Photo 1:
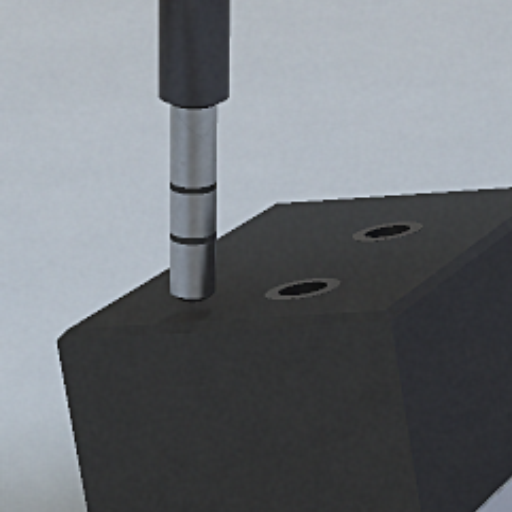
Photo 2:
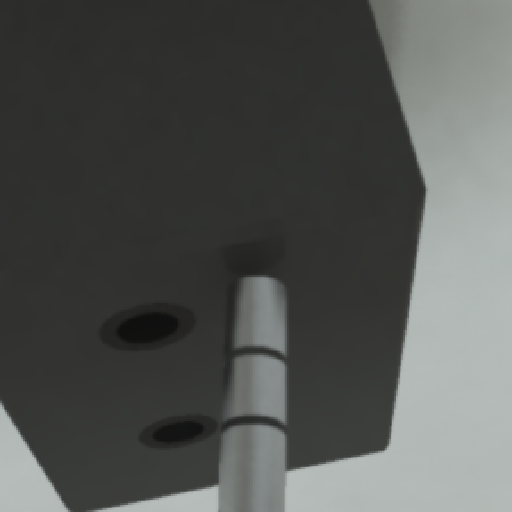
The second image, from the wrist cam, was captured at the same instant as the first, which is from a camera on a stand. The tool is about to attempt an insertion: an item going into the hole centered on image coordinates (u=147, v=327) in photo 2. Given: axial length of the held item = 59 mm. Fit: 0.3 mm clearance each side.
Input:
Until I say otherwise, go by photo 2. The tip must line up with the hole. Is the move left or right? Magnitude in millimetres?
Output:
12.4 mm left
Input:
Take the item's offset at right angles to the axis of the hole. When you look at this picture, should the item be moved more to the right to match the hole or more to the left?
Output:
left
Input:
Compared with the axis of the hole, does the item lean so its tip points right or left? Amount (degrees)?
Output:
12° right
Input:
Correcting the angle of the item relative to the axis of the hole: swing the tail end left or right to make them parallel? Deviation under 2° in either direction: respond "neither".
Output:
right
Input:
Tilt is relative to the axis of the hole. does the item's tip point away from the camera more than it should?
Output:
yes
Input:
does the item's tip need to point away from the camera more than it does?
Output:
no
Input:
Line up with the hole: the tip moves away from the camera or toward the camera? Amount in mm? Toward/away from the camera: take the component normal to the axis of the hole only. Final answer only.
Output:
9.2 mm away
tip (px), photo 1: [192, 296]
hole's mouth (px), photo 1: [303, 289]
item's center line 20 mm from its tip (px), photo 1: [193, 163]
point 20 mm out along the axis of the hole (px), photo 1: [280, 154]
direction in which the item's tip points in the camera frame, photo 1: [-0.08, 0.95, 0.29]
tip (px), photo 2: [257, 284]
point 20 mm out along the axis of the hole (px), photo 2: [177, 496]
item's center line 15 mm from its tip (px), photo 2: [254, 415]
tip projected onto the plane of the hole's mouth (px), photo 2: [252, 265]
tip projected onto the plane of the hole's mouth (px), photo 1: [195, 312]
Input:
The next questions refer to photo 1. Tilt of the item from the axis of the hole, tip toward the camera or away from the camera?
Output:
away
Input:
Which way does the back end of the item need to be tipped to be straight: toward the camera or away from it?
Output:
The back end needs to be tipped away from the camera.
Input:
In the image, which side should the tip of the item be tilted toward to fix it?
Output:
Right
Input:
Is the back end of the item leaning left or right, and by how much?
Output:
Right, 9°
